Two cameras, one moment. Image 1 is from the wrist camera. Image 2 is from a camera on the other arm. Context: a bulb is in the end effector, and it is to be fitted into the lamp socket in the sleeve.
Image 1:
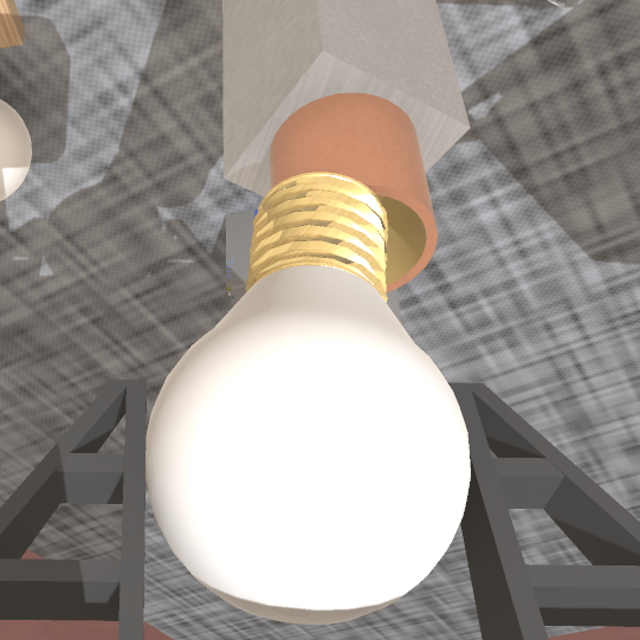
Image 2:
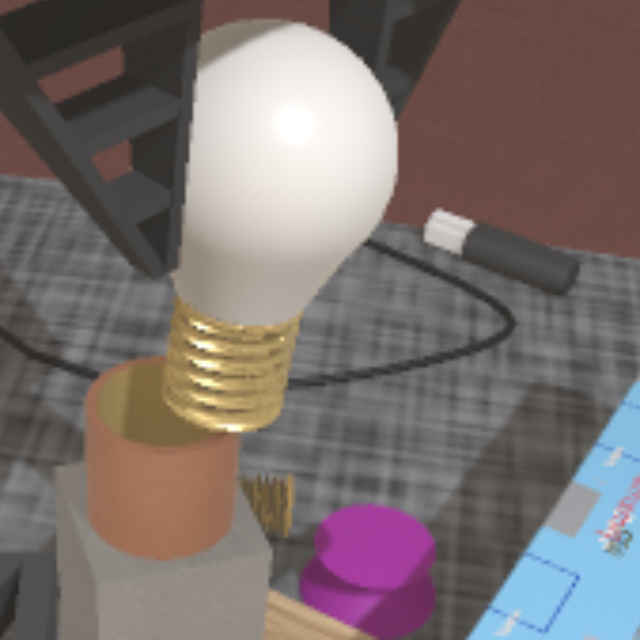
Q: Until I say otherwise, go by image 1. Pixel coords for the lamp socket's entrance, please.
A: [354, 246]
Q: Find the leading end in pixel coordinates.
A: [320, 219]
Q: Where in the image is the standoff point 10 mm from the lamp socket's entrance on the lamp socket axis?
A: [361, 301]
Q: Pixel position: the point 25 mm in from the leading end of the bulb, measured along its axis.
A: [309, 369]
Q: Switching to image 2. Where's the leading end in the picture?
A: [221, 399]
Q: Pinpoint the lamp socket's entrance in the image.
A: [164, 403]
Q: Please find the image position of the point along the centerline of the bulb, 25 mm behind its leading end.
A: [249, 237]
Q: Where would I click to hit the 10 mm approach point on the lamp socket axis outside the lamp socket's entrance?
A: [166, 343]
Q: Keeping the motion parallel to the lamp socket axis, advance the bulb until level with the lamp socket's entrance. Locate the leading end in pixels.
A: [221, 405]
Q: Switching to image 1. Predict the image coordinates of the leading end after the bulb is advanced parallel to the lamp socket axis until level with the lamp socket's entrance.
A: [319, 214]
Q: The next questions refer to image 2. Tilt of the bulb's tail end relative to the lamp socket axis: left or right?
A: Right
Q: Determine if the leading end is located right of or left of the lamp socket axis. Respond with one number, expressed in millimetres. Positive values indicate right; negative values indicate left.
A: +7.8
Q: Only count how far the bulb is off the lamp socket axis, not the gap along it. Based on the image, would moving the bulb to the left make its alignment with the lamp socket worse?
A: No
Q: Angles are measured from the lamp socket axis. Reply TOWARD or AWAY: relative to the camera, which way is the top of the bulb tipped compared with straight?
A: AWAY
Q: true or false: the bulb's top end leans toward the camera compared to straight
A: false
